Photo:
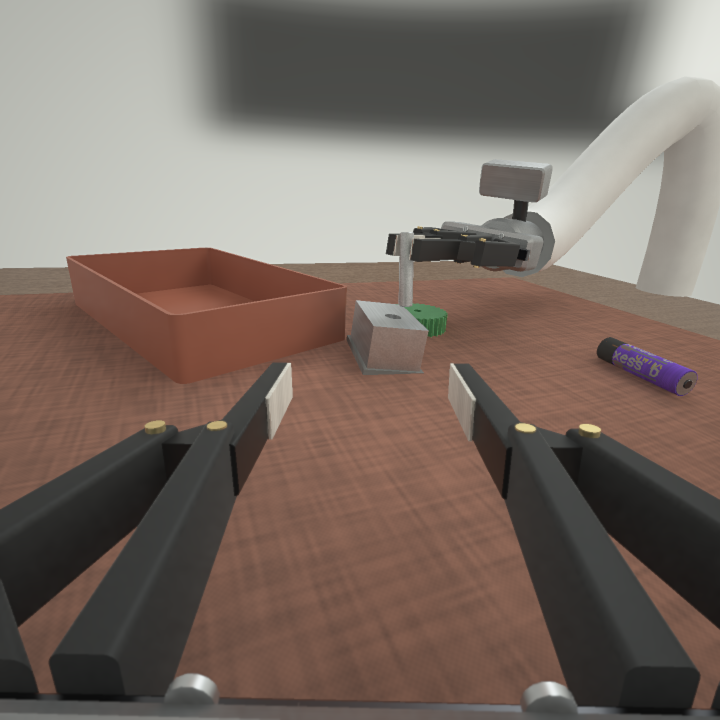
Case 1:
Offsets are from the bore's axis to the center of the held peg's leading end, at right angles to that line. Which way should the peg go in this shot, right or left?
It should go left.

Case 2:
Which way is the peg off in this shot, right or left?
It's off to the right.

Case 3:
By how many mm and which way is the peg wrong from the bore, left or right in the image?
7.2 mm right

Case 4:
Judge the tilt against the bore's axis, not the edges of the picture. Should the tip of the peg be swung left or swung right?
It should be swung left.

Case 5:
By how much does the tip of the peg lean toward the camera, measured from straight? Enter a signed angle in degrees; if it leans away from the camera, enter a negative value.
6°

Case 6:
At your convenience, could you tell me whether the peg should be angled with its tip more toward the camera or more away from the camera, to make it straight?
Away
